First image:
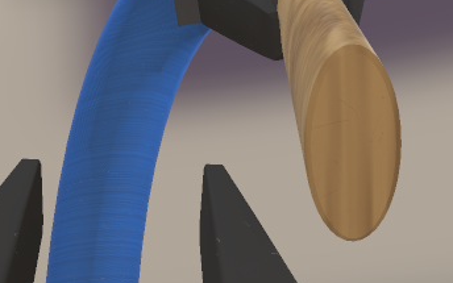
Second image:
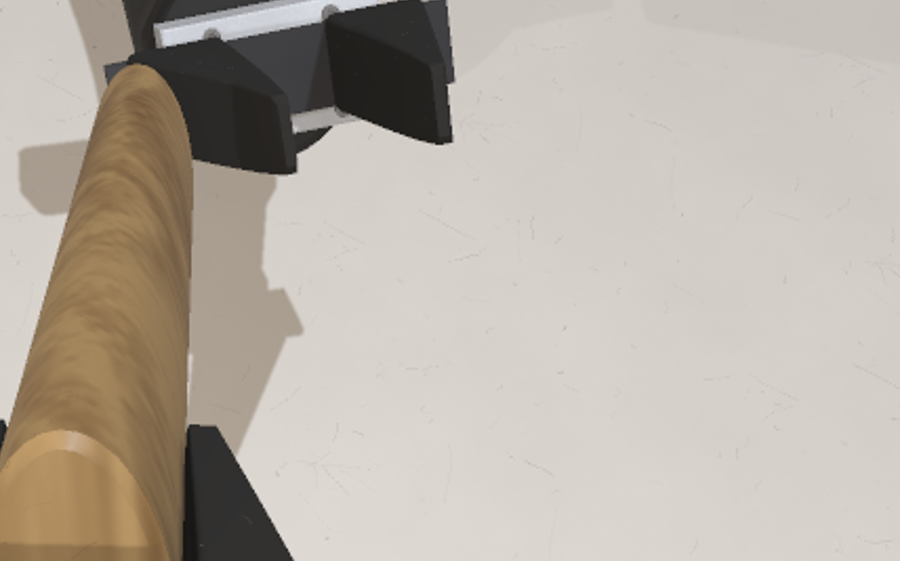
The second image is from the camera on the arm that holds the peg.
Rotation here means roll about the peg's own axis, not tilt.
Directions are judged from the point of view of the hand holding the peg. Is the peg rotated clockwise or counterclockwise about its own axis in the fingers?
counterclockwise
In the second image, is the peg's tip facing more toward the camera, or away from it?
away
